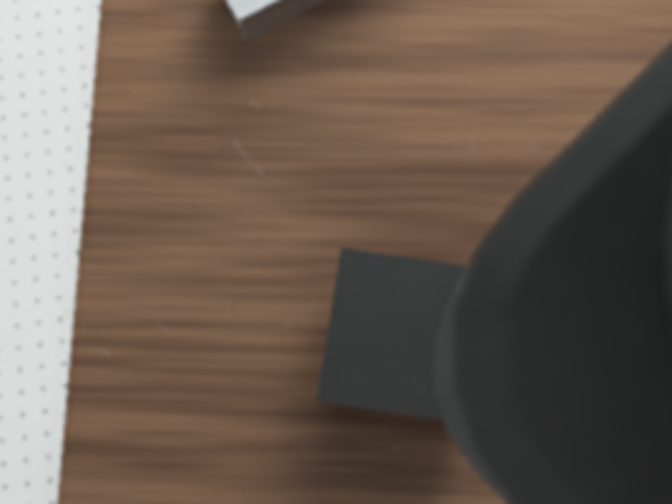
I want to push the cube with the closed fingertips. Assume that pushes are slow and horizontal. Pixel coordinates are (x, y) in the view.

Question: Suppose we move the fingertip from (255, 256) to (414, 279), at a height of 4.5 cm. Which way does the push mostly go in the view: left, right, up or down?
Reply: right

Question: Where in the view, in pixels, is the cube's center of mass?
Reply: (404, 338)

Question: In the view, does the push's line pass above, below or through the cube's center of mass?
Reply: Above it

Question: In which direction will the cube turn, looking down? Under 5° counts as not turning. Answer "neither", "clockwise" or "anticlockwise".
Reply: clockwise
